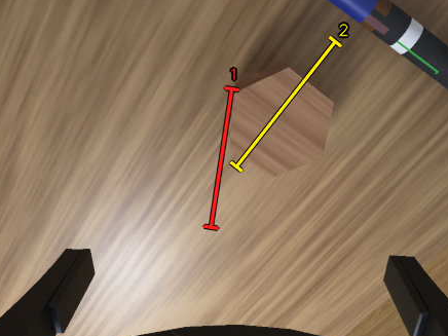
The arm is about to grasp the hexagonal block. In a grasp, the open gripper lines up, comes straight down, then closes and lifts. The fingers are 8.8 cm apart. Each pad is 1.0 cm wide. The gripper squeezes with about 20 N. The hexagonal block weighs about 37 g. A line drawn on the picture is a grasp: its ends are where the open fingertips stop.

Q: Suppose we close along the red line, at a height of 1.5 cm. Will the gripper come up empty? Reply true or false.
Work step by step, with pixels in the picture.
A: Open fingertips: [210, 227] and [231, 89]
Way in: a finger hits the hexagonal block at [239, 94].
Answer: true
